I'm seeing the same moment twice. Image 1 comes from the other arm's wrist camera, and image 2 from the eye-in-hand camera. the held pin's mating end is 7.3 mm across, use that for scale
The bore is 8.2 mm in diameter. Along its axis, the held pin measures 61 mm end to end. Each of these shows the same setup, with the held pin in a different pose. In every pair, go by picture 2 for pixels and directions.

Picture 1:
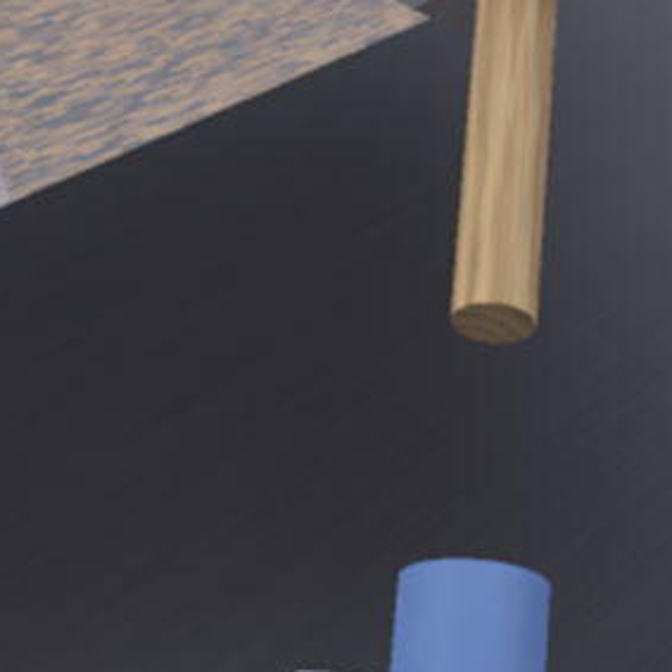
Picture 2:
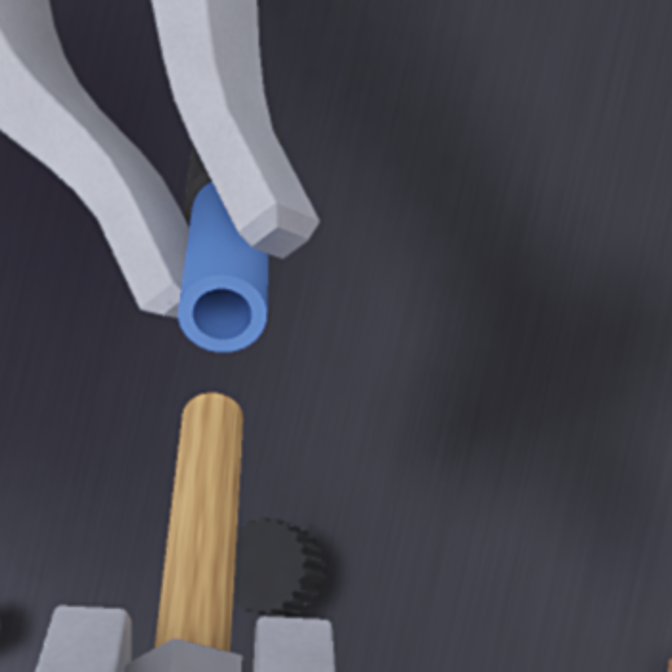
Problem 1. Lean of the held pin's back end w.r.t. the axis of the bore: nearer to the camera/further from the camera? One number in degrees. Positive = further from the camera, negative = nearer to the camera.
0
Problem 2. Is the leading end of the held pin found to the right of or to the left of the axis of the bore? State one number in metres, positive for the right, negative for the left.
0.000
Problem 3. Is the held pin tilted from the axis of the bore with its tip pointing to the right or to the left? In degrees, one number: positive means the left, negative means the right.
0
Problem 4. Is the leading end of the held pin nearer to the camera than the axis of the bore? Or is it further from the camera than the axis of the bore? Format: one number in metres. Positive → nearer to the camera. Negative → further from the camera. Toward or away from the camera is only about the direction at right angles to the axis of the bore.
0.000
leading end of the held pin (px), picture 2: [212, 417]
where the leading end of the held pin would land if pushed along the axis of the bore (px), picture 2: [222, 314]
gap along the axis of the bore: 0.023 m

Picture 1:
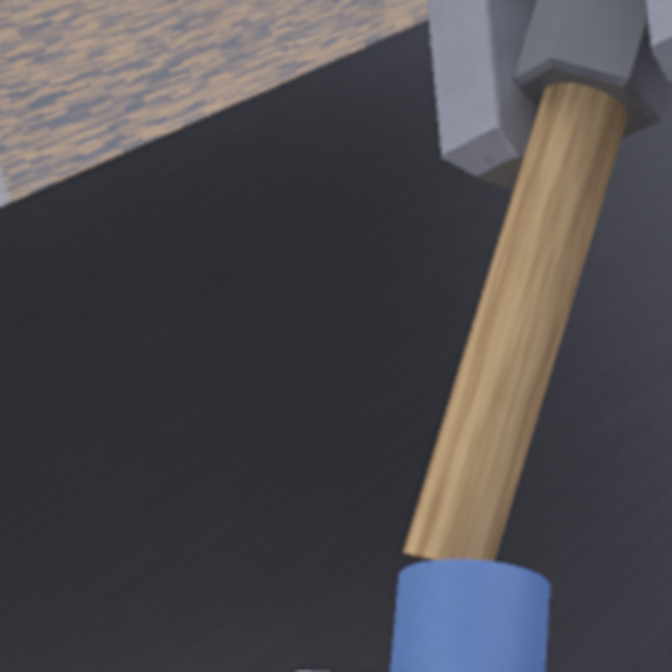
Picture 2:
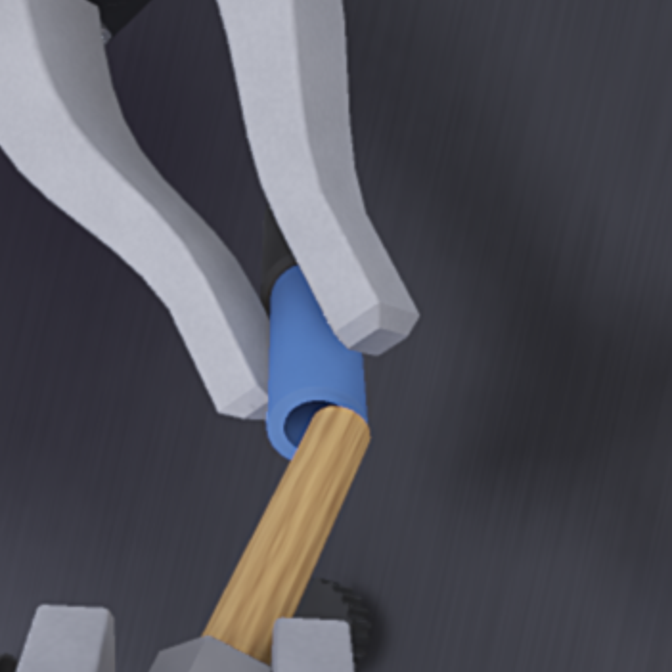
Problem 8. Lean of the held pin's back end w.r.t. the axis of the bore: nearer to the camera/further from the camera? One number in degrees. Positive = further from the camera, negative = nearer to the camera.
-2
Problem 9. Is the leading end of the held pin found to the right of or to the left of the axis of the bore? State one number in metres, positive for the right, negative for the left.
0.003
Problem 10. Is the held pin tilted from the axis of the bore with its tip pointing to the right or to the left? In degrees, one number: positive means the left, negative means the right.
-18
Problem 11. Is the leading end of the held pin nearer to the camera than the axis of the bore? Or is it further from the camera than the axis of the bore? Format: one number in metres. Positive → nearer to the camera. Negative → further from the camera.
0.000
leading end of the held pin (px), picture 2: [340, 431]
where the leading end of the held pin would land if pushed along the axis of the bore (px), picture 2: [339, 423]
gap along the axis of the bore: 0.002 m
